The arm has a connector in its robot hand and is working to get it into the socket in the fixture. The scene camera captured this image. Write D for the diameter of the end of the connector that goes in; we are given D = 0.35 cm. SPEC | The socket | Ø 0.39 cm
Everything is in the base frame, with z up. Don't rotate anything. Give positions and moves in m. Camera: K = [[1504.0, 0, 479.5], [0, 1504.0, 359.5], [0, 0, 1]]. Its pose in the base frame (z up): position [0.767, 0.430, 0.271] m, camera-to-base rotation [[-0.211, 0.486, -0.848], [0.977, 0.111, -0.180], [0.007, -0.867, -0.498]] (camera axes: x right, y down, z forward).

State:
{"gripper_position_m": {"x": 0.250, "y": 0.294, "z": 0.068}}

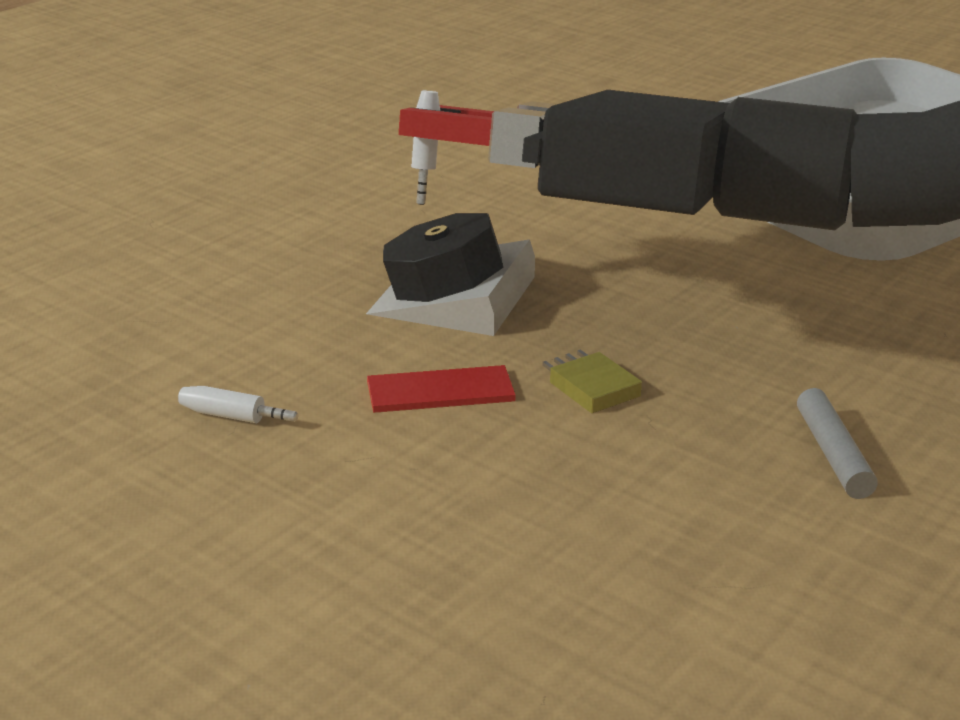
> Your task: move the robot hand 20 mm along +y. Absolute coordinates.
{"x": 0.250, "y": 0.314, "z": 0.068}
